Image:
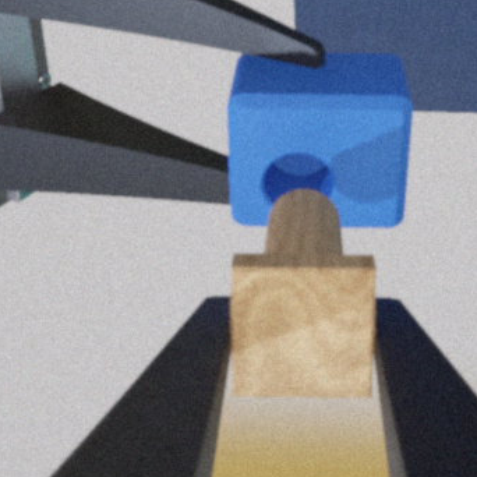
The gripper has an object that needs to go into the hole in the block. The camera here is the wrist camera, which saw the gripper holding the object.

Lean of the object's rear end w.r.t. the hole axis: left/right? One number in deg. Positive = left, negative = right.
-0.1
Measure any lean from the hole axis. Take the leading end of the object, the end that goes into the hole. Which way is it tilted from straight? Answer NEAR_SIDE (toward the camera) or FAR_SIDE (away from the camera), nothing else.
FAR_SIDE
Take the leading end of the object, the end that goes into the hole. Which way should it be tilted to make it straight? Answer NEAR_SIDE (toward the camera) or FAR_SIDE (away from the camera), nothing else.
NEAR_SIDE
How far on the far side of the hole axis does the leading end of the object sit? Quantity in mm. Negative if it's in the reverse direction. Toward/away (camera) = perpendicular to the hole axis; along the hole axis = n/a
1.0
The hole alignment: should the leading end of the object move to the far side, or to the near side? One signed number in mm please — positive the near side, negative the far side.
1.0
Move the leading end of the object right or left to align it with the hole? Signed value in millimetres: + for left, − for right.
1.4
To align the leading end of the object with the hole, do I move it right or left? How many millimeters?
left, 1.4 mm
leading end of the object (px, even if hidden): (304, 220)
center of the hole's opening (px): (298, 185)
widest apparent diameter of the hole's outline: 71 px
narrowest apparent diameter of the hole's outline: 60 px
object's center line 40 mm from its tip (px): (302, 312)
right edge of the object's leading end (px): (332, 221)
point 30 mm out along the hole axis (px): (295, 272)
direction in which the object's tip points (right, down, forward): [0.00, -0.24, 0.97]
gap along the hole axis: 11.8 mm
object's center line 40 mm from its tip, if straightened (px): (300, 362)
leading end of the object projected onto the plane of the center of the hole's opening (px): (304, 189)
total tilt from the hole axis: 13.8°
